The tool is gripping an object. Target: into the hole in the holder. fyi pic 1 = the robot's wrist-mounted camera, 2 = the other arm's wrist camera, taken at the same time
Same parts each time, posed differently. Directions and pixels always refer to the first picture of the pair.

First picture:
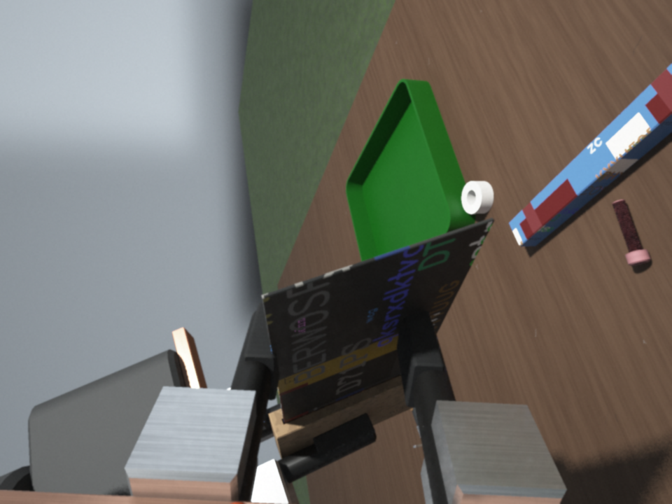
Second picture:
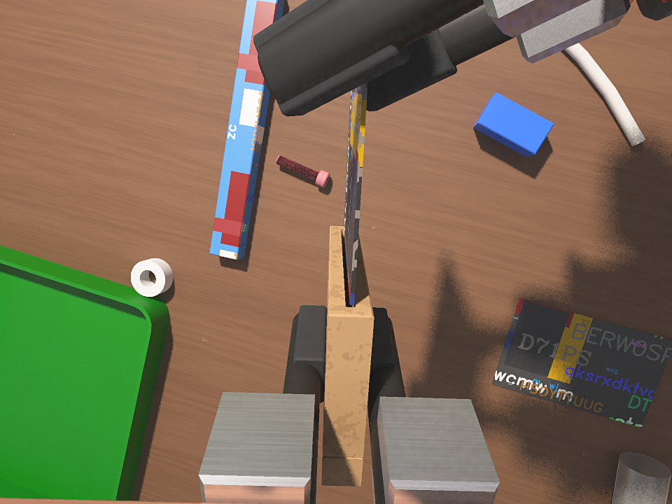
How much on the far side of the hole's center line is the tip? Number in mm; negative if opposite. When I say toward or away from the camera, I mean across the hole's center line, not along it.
-0.3

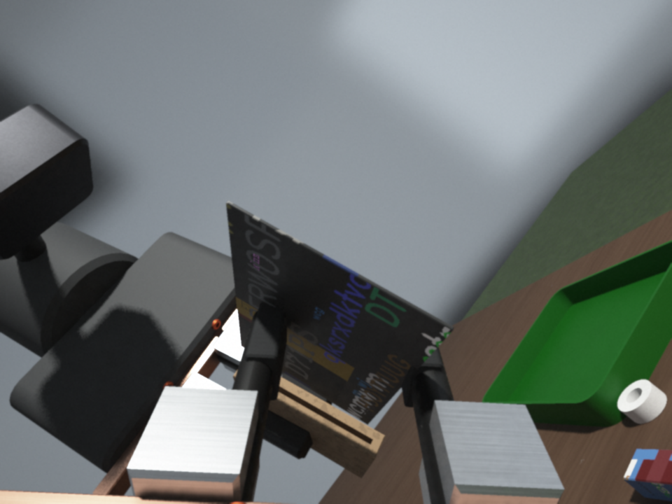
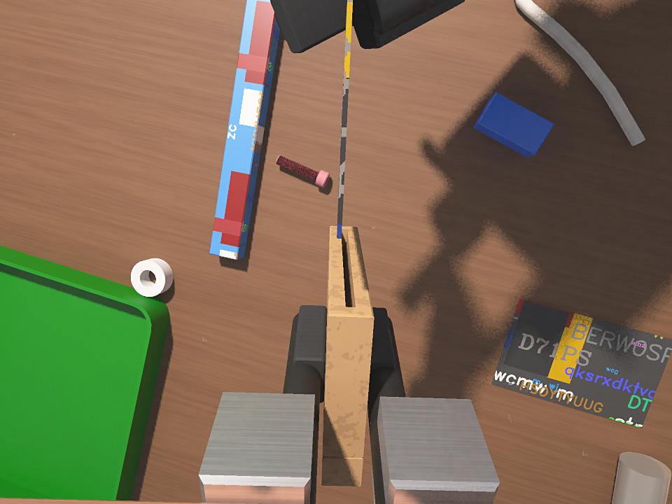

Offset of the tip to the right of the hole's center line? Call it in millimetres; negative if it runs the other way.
-1.8

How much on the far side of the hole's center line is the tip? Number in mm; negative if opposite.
3.8

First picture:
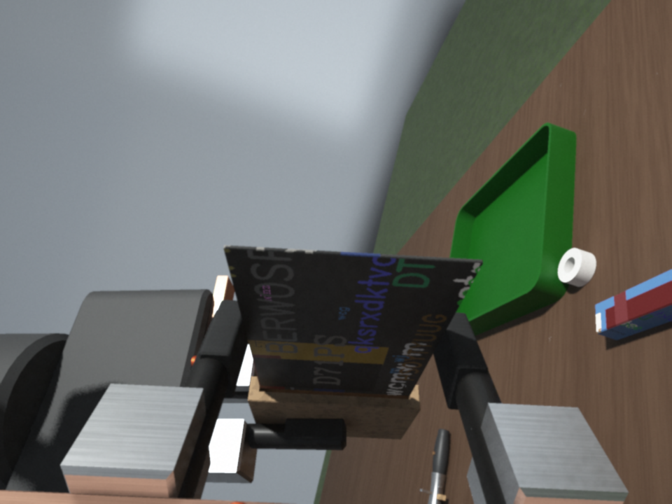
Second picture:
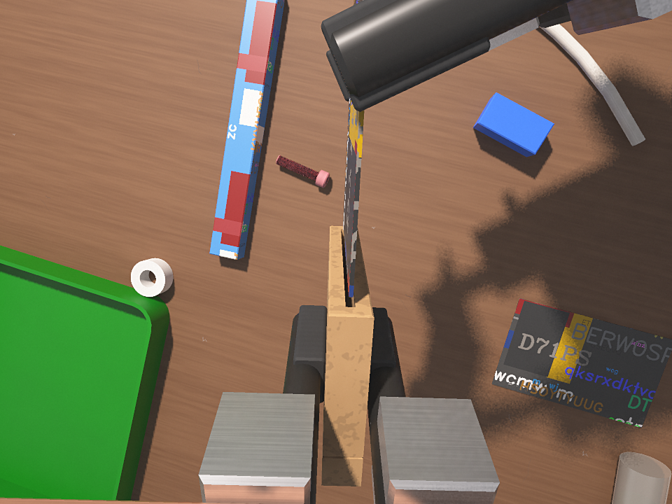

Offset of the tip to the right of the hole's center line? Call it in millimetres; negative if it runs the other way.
0.0

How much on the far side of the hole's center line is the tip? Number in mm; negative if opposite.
0.0

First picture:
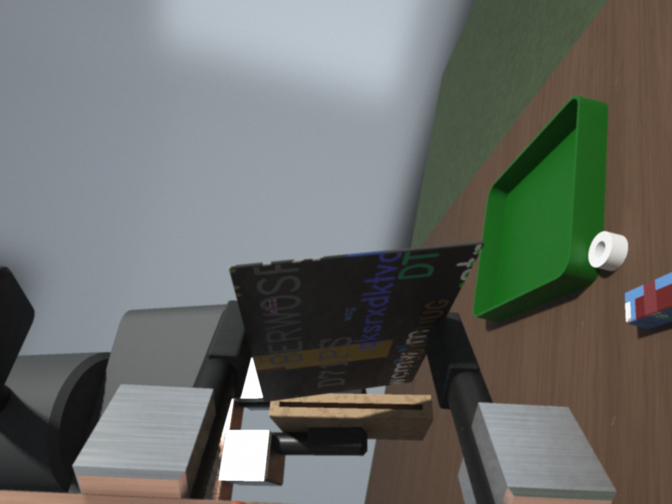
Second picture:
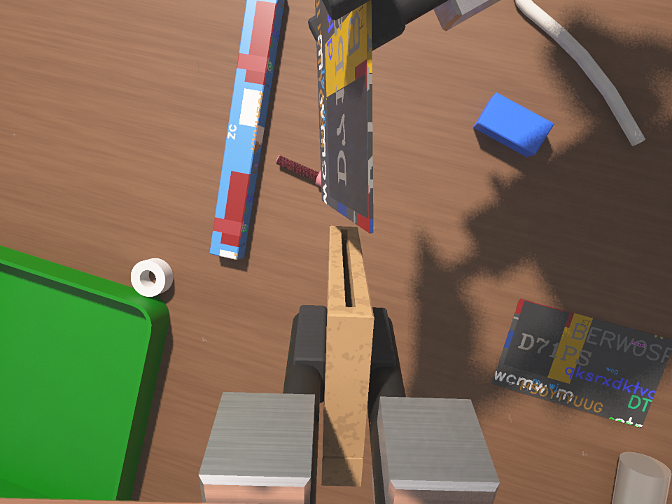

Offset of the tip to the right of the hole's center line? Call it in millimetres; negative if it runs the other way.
-3.4

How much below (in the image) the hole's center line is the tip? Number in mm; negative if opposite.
-2.1
